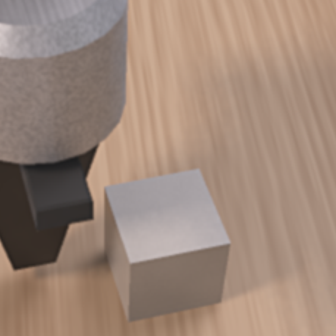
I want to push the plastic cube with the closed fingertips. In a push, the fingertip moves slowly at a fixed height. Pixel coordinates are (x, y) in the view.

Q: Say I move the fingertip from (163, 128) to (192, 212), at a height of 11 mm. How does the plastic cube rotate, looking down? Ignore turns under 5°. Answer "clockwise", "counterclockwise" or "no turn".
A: clockwise

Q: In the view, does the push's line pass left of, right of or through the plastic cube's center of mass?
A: Right of it

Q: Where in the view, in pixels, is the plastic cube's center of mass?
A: (163, 245)

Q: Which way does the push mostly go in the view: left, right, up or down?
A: down
